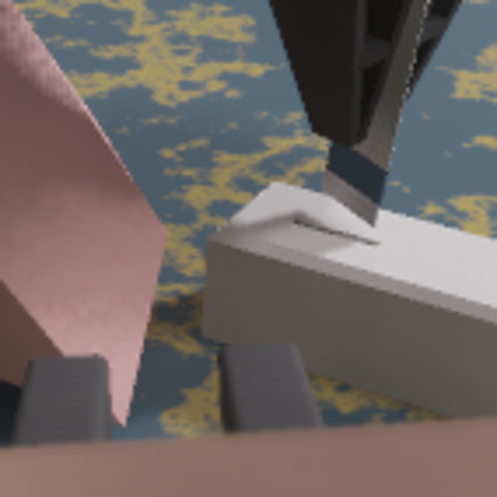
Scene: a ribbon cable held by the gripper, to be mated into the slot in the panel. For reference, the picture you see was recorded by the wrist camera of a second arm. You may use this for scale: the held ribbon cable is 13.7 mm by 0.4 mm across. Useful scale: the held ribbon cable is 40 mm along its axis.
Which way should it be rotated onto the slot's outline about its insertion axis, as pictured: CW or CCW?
CCW

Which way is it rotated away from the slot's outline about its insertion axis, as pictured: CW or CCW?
CW

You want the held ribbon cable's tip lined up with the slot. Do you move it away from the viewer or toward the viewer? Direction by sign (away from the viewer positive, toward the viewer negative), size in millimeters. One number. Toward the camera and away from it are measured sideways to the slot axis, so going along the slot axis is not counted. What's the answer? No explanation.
-3.9

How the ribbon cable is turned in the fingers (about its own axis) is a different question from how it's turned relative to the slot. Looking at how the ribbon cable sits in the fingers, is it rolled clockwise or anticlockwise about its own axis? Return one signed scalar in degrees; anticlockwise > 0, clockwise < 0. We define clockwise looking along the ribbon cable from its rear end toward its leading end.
-17.5

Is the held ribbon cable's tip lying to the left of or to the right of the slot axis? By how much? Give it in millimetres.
Right, 1.6 mm

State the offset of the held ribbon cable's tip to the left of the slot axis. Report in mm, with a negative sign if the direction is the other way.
-1.6

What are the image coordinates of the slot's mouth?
[334, 232]

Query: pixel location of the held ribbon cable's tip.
[347, 208]

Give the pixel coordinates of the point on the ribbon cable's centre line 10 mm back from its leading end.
[359, 152]

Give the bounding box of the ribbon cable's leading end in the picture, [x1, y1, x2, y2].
[321, 189, 374, 227]

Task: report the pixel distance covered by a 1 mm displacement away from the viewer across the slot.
2.9

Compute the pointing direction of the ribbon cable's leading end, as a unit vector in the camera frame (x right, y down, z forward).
[-0.15, 0.86, 0.50]

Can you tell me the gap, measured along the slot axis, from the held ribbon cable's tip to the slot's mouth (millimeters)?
2.6 mm

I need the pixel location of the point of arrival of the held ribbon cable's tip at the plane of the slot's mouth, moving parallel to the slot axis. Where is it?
[346, 222]
